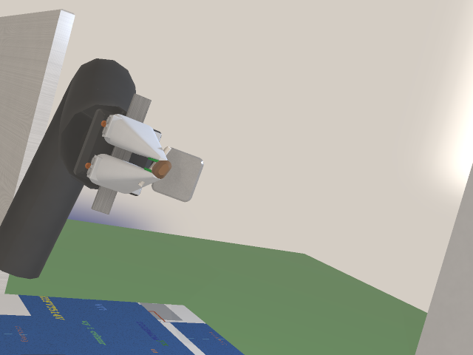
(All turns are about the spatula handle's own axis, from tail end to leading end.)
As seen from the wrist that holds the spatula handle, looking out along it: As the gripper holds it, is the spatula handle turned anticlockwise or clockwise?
Anticlockwise
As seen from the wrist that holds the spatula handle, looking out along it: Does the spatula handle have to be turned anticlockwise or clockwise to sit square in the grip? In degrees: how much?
18° clockwise
